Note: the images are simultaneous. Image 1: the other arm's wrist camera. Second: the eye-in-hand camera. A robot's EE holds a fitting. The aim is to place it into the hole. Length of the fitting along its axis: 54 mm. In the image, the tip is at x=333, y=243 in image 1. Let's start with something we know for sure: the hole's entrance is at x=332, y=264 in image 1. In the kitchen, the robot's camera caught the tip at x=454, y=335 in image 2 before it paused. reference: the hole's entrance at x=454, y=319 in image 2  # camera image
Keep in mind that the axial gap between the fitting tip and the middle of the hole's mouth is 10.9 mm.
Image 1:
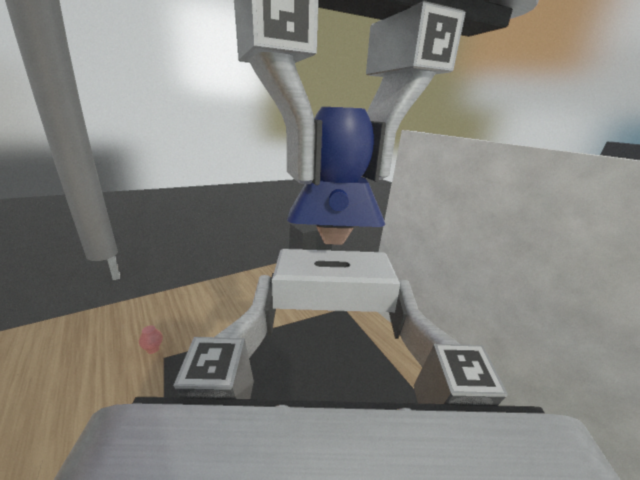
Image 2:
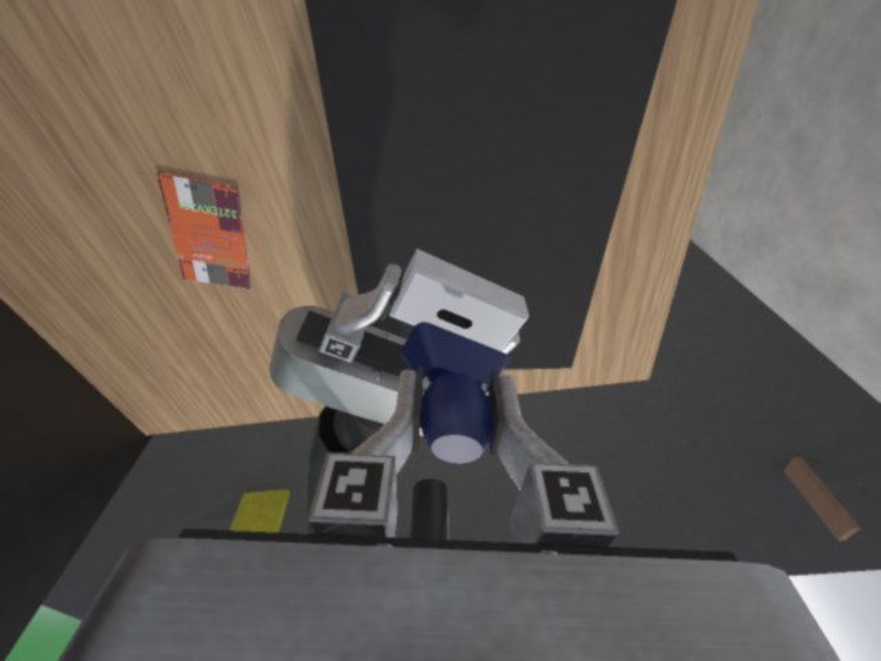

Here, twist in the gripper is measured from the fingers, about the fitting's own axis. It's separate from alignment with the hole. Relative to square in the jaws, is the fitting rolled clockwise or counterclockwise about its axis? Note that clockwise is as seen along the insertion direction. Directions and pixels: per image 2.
clockwise
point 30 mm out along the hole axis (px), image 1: x=336, y=200
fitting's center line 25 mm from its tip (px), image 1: x=337, y=186
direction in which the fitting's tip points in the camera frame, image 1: [-0.04, 0.91, 0.42]
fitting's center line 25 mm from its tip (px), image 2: x=455, y=379
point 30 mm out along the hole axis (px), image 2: x=455, y=367
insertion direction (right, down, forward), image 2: [0.02, -0.62, 0.78]
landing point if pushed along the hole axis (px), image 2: x=454, y=319
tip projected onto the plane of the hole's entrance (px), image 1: x=332, y=264
